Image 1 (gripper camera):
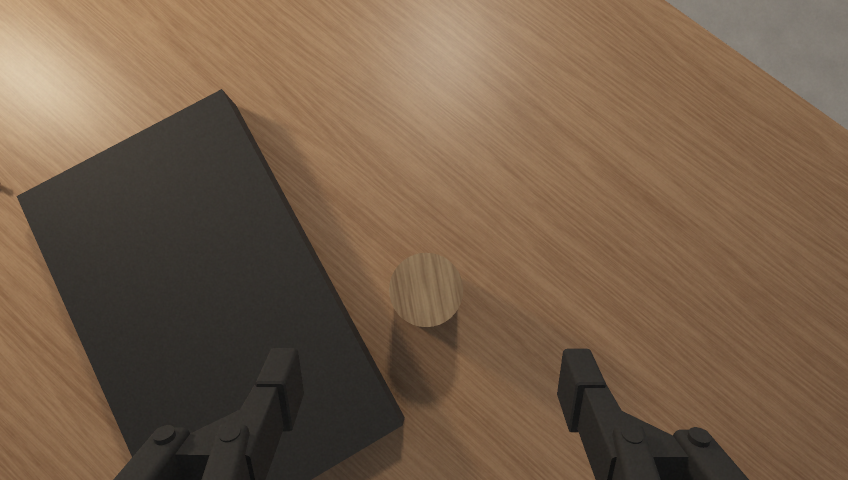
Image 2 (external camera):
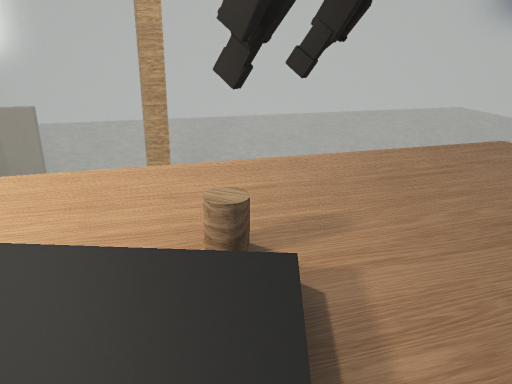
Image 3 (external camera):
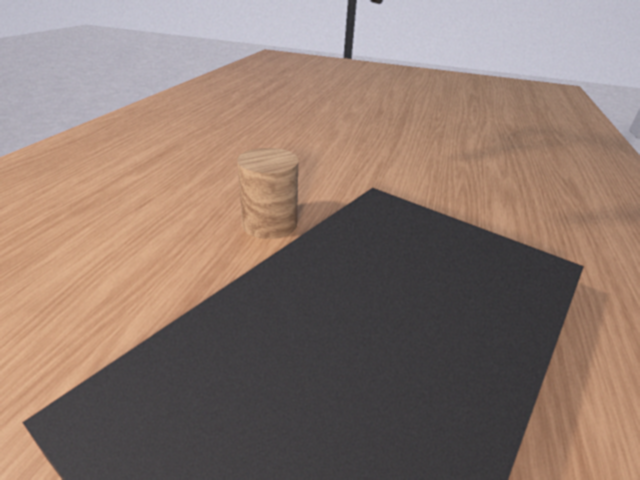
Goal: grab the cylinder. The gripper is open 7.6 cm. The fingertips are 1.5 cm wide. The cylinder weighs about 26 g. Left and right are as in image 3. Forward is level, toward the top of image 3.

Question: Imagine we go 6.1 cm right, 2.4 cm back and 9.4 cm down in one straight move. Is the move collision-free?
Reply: Yes.
